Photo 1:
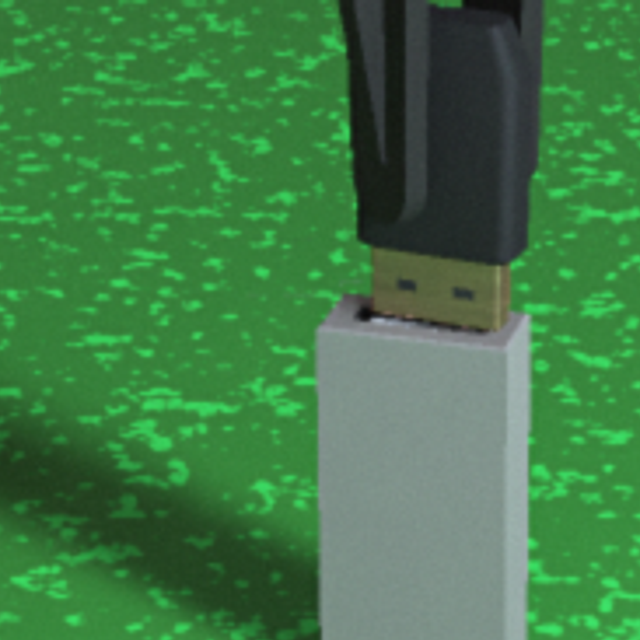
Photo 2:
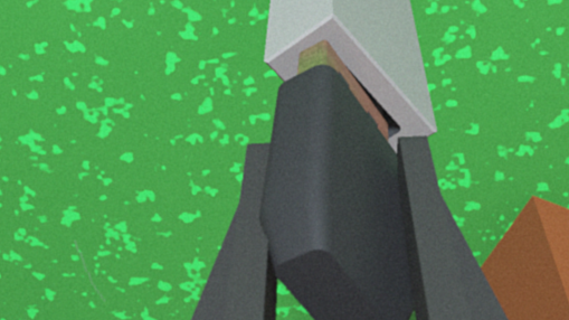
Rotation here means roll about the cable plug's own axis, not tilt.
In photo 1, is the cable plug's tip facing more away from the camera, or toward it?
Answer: Away
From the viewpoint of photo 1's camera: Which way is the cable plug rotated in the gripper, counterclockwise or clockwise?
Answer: Counterclockwise
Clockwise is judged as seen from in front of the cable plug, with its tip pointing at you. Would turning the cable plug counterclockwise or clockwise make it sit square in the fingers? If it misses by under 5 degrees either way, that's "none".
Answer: Counterclockwise
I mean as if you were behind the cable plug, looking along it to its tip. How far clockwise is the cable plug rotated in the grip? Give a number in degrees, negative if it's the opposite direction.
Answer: -29
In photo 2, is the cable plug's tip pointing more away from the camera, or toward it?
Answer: Away
